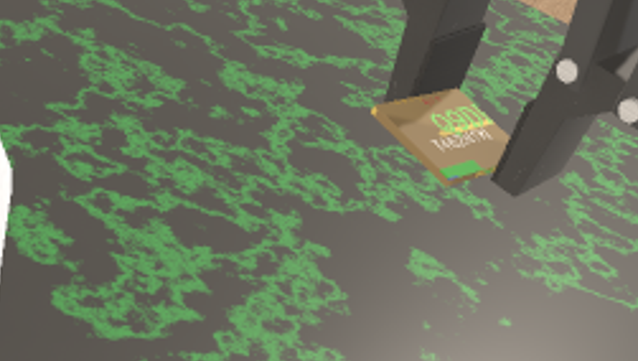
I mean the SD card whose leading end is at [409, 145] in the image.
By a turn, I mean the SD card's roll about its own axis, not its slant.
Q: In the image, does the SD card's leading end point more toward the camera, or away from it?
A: toward
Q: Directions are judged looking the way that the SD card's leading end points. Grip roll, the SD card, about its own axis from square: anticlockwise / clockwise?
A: anticlockwise
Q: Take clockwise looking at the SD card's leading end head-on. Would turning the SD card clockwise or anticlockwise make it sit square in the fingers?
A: anticlockwise
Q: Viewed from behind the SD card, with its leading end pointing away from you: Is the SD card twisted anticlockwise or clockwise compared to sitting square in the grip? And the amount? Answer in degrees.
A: anticlockwise, 7 deg
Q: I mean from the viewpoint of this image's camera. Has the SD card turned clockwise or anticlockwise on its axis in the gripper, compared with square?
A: clockwise
